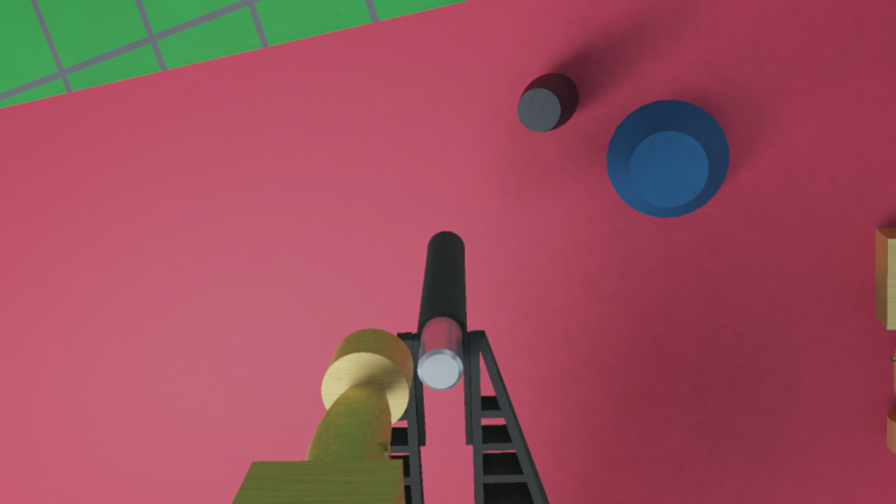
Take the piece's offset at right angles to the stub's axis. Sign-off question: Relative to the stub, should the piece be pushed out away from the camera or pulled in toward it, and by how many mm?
Out away from the camera, 4 mm

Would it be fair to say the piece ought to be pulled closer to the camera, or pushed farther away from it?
pushed

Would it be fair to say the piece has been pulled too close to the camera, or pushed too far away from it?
pulled

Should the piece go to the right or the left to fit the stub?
It should go to the right.
